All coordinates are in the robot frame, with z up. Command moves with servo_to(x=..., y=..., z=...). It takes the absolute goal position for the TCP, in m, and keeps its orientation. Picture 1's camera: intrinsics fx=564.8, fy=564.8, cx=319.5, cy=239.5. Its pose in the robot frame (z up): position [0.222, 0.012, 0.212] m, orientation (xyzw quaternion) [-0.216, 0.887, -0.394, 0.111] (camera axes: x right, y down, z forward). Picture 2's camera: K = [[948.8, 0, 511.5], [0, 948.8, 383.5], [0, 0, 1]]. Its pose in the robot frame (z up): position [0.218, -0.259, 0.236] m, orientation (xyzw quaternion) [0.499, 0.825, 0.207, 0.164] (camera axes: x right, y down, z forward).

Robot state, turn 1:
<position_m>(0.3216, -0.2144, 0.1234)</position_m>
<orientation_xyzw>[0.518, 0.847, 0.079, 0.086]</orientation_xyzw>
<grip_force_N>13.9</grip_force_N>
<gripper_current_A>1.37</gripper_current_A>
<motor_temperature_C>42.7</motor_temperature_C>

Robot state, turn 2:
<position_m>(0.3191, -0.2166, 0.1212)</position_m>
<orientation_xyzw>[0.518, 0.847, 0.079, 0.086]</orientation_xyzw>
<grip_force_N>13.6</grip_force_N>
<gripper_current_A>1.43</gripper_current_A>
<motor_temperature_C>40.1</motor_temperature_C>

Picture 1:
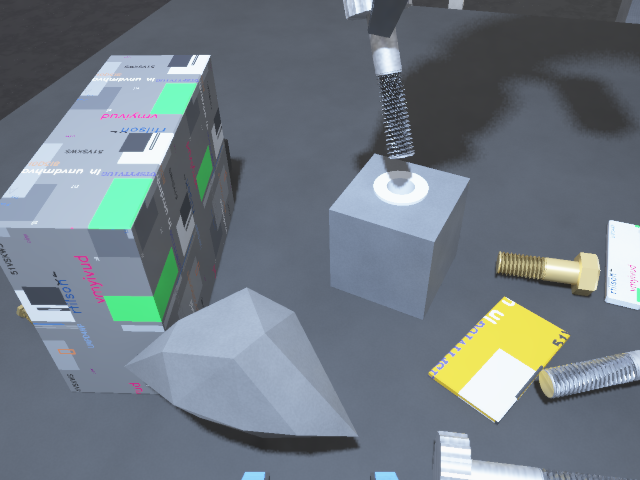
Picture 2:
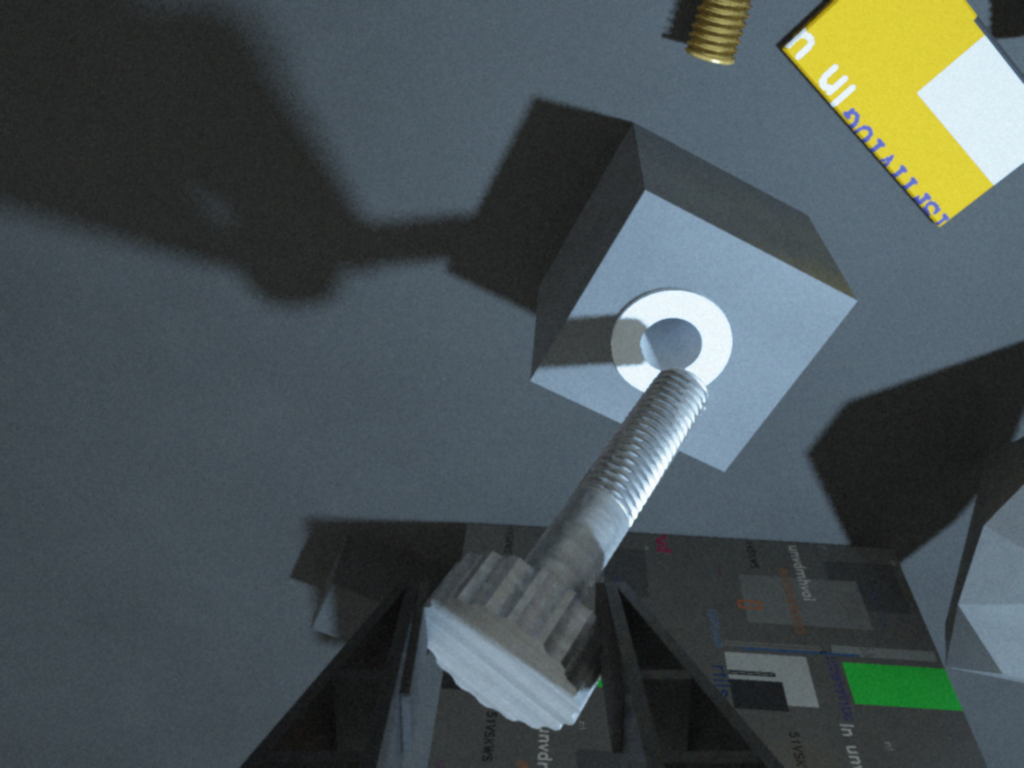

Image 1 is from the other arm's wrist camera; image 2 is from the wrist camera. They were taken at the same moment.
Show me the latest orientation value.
[0.518, 0.847, 0.079, 0.086]
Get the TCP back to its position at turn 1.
servo_to(x=0.3216, y=-0.2144, z=0.1234)
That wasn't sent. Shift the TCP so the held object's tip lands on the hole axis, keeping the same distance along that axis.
servo_to(x=0.3187, y=-0.2177, z=0.1212)
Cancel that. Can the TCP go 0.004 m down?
servo_to(x=0.3191, y=-0.2166, z=0.1172)
